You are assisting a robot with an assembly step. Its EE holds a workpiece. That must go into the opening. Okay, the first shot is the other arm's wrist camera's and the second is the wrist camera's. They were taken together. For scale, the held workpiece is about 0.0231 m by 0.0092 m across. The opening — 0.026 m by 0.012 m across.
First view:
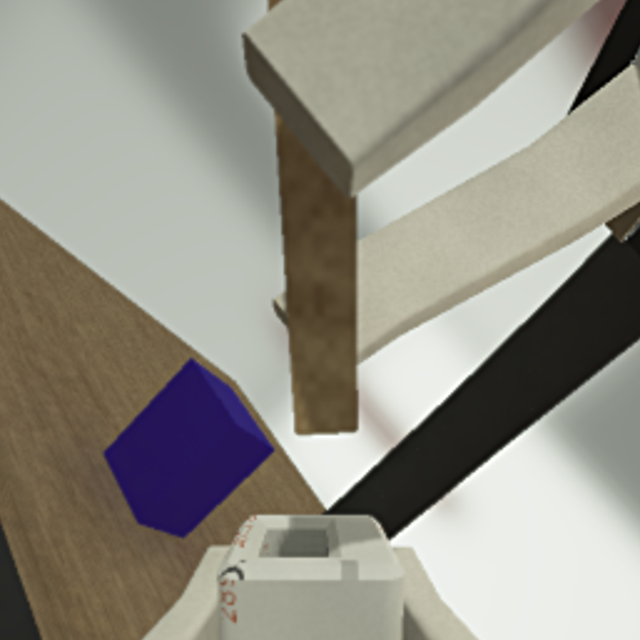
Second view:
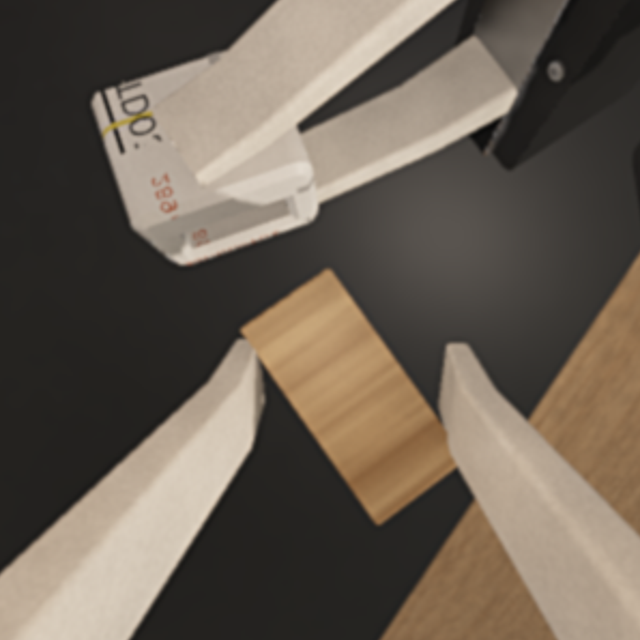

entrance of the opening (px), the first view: (294, 534)
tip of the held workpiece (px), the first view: (324, 412)
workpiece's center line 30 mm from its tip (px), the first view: (316, 192)
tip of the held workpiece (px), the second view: (286, 301)
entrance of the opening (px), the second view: (238, 229)
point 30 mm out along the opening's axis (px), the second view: (280, 346)
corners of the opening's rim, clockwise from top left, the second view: (177, 239), (286, 200), (293, 221), (194, 255)
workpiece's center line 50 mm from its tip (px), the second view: (418, 487)
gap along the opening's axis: 22 mm
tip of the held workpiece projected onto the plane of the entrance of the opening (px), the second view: (254, 213)
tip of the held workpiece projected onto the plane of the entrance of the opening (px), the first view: (323, 542)
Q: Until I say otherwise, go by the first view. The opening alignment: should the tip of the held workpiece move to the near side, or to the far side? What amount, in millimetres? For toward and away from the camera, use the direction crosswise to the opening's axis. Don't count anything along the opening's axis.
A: far side, 5 mm
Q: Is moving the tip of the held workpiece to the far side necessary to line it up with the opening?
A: yes
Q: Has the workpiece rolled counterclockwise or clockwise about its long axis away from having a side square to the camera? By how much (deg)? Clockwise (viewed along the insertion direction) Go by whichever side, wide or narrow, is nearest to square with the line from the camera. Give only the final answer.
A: counterclockwise, 1 degree
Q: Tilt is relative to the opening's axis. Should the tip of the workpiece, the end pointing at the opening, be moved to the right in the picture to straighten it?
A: No
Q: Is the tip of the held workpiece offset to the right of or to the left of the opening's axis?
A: right
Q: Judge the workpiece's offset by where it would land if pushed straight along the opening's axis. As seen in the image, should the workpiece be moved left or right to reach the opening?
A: Left
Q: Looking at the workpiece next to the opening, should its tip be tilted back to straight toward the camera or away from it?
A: Its tip should be tilted back toward the camera.
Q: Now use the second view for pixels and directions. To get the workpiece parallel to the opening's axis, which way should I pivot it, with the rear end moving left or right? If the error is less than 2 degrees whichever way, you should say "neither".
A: left
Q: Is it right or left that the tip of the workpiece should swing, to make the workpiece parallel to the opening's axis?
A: right
